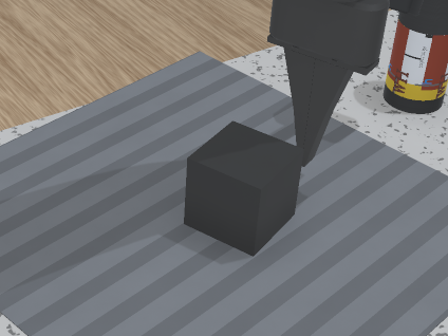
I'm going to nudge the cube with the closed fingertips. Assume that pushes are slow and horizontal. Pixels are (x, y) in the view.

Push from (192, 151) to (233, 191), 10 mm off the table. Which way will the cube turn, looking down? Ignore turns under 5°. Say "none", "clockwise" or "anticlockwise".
clockwise
